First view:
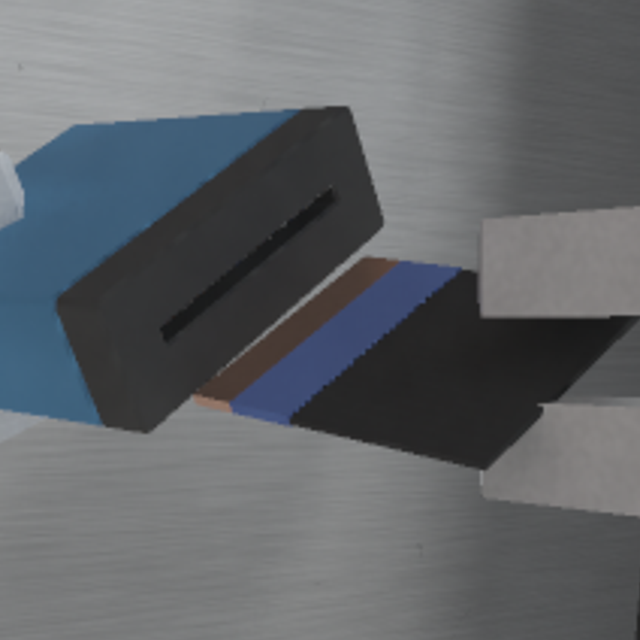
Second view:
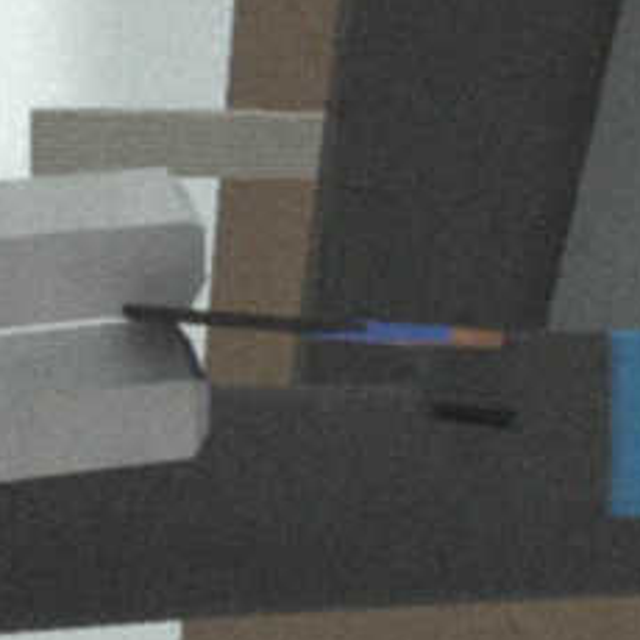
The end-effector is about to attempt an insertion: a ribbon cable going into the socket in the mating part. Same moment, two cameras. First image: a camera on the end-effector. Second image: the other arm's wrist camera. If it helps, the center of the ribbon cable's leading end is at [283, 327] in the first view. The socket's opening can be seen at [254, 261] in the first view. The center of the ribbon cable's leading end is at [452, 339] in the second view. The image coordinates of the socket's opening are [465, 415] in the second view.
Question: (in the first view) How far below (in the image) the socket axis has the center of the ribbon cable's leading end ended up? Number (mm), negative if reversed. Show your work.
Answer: Leading end at [283, 327], socket at [254, 261]
Gap along the axis ≈ 1.4 mm
Pushed straight in, it lands at [271, 326]
Its miss has a component of 63.5 px down in the image
Scale that way ≈ 11.52 px/mm
Offset = 63.5 / 11.52 = 5.5 mm
So: 5.5
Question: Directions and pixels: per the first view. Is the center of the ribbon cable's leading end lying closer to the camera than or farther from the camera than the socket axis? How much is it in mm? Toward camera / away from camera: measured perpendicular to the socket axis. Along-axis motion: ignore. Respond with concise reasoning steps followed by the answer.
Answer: The first view: leading end at [283, 327], socket at [254, 261]
The second view: leading end at [452, 339], socket at [465, 415]
Let g be the gap along the axis, d the offset away from the first view's camera, and s the offset downward in the first view
s ≈ 5.5 mm
In the first view it looks 2.7 mm out along the axis: 0.76 g + 0.65 d - 0.02 s = 2.7
In the second view it looks 1.1 mm out along the axis: 0.96 g + 0.23 d - 0.15 s = 1.1
Solving: g = 1.3 mm, d = 2.7 mm
So: farther, 2.7 mm
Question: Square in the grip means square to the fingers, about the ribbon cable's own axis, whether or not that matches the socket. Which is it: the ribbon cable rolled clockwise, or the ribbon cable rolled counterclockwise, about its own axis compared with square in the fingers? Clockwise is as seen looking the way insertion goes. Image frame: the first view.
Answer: counterclockwise
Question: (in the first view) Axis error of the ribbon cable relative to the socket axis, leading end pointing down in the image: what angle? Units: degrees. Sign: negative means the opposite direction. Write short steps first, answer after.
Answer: Leading end at [283, 327]
20 mm back along its center line: [490, 362]
If it were straight, that would be at [490, 342]
The difference has a component of 19.6 px down in the image
At about 13.13 px/mm, that's 19.6 / 13.13 = 1.5 mm
Its tail end leans asin(1.5 / 20) = 4° that way, so its leading end points up in the image
So: -4
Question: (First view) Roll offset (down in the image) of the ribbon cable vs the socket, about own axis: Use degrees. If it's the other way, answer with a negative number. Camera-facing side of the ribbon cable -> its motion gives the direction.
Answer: -1
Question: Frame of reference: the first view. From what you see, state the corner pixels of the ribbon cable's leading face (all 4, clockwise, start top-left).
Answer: [193, 394], [363, 256], [366, 266], [196, 404]
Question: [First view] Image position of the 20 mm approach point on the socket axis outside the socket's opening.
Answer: [459, 268]
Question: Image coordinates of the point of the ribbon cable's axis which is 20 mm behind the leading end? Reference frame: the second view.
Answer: [207, 319]
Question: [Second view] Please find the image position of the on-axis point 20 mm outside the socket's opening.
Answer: [221, 414]
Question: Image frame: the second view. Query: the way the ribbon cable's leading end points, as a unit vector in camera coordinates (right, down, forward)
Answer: [0.98, 0.07, 0.17]
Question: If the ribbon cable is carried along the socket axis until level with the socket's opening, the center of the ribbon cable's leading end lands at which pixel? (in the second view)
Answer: [468, 339]
